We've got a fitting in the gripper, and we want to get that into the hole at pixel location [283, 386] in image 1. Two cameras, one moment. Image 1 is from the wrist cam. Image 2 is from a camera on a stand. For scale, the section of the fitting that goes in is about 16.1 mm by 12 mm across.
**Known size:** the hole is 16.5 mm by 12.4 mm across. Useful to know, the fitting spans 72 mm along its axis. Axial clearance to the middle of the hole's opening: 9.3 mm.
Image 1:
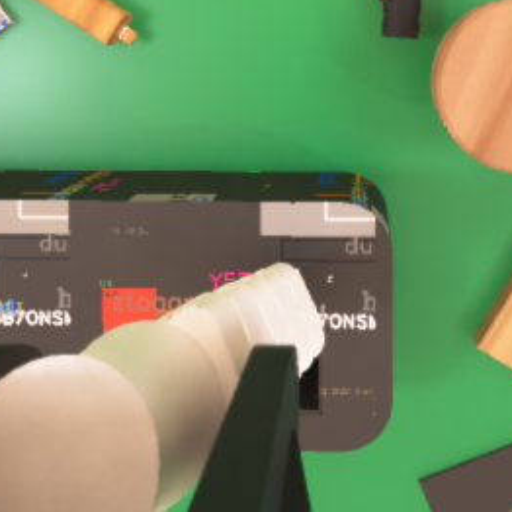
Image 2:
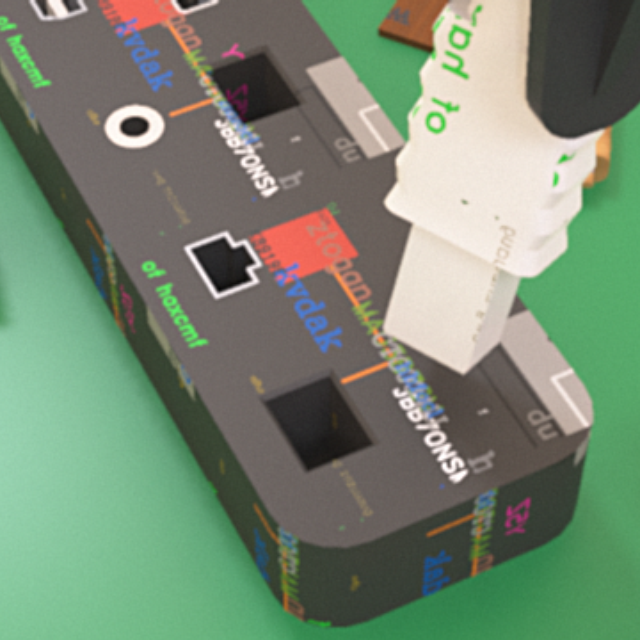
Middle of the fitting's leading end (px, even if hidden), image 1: [278, 312]
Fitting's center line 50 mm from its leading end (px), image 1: [167, 393]
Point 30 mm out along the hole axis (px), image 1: [258, 498]
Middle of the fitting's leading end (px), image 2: [440, 339]
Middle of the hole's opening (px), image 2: [318, 419]
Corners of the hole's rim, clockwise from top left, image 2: [264, 398], [329, 372], [373, 441], [307, 468]
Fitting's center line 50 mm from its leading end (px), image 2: [523, 74]
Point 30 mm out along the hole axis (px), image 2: [318, 303]
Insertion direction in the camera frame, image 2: [0.01, 0.57, 0.82]
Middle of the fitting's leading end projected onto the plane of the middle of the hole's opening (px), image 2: [437, 373]
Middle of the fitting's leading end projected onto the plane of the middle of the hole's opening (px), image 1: [284, 291]
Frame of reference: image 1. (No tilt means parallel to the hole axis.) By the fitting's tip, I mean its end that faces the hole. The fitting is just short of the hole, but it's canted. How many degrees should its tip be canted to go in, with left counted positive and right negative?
+12°
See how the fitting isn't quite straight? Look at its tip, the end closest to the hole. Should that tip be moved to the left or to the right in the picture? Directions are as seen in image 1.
Left
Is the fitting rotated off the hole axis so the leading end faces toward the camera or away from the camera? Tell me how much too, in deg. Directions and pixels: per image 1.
Away, 16°
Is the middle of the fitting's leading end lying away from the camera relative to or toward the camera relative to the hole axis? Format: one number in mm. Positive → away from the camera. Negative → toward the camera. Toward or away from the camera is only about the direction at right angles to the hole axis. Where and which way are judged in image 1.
-22
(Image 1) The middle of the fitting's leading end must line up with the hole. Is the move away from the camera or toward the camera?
Away
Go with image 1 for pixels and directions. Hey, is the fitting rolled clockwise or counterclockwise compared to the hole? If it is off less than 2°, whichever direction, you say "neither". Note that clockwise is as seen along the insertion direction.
Counterclockwise
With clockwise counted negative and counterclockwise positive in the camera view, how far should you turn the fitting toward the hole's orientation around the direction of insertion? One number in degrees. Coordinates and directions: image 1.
-30°
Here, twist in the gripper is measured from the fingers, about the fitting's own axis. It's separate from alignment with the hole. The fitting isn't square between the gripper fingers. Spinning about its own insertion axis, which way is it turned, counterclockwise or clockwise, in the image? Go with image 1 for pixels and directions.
counterclockwise
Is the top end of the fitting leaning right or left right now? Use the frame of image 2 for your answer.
Right
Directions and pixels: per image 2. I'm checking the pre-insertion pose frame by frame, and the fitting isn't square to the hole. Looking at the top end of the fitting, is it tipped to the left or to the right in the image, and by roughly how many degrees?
To the right, about 12°
